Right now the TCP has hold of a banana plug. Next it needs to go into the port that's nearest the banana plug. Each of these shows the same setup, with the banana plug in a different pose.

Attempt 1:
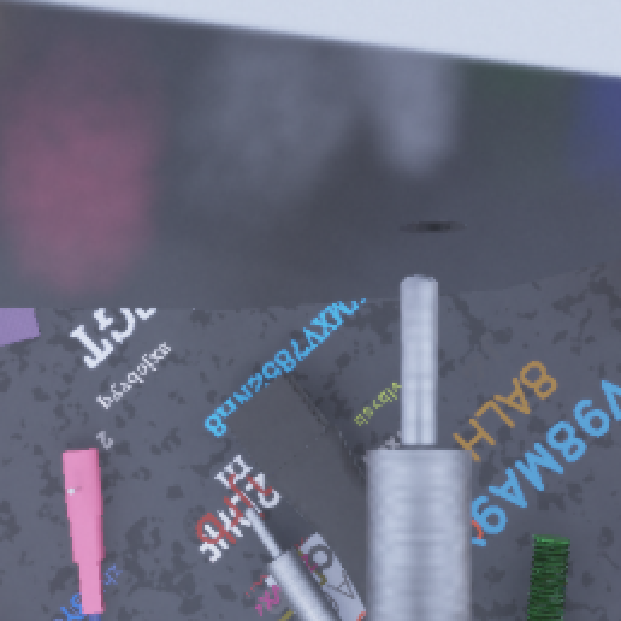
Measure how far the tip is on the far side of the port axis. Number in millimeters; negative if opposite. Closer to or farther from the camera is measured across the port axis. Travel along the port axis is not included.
-3.2

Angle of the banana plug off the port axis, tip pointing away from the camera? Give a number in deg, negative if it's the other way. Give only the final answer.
+3.0

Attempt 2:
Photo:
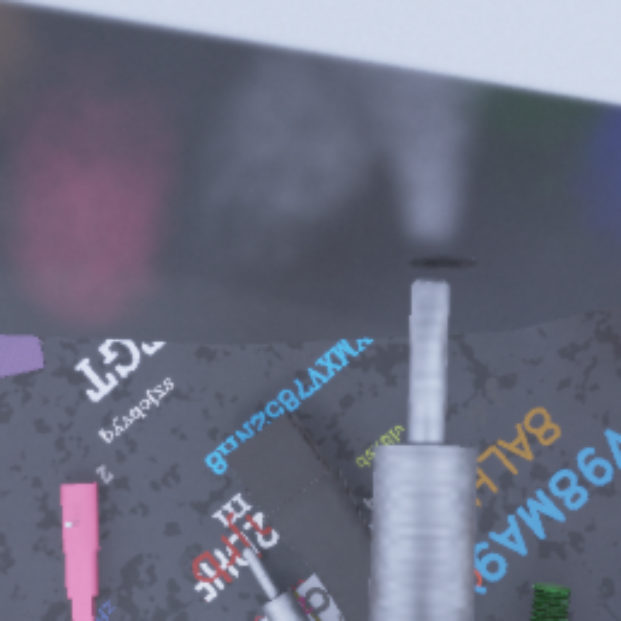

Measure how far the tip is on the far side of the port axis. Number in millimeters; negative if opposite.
-0.9

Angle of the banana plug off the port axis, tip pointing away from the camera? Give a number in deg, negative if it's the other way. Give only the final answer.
+3.1

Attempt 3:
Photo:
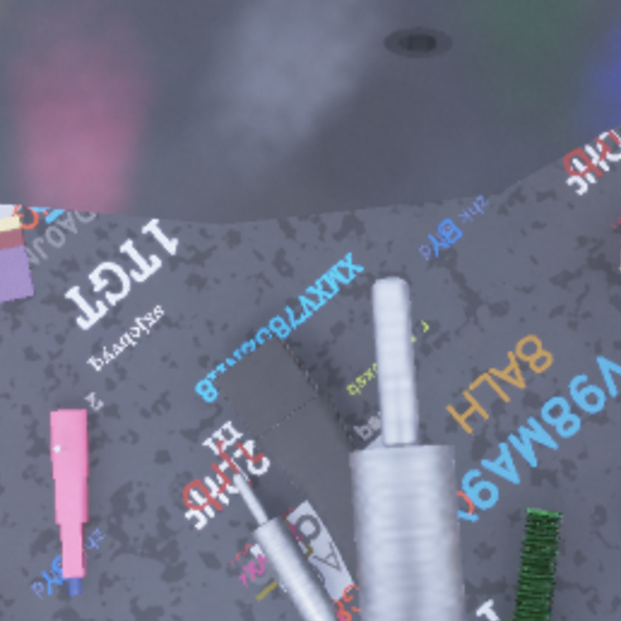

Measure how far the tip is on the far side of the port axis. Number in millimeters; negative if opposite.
+1.7

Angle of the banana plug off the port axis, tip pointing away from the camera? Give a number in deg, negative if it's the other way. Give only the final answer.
+2.3

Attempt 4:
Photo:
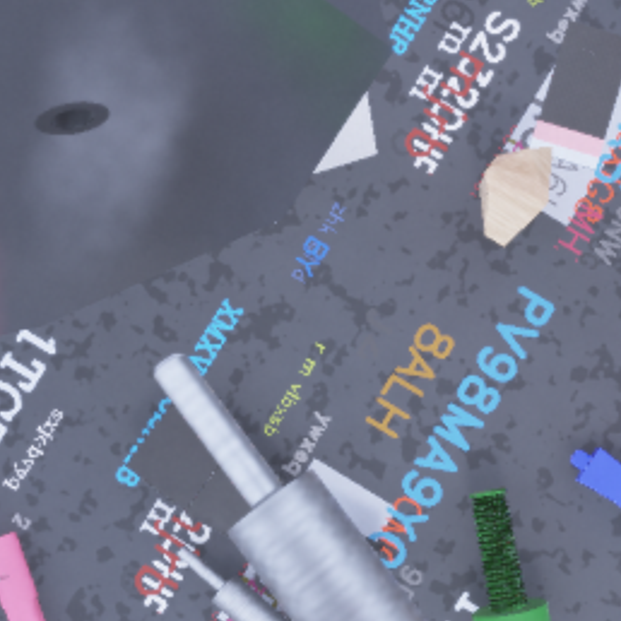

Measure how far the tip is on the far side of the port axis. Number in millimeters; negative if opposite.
+2.2

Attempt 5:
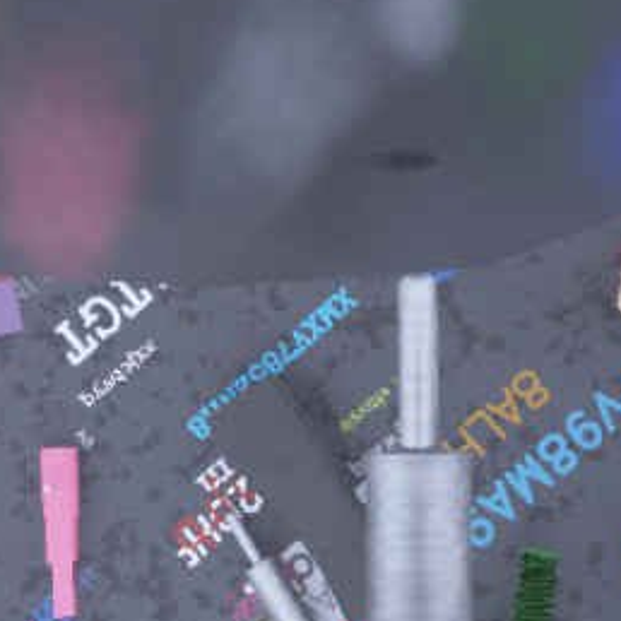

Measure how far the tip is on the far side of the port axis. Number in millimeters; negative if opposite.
+1.1

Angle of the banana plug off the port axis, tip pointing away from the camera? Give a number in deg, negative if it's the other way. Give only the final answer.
-1.8

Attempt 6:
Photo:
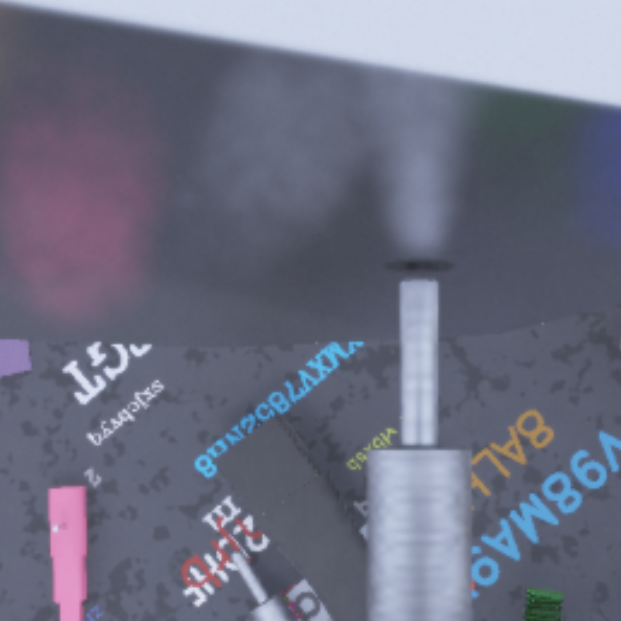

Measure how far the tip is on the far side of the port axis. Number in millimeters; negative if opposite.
0.0

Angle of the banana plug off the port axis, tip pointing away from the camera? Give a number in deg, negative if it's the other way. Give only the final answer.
0.0
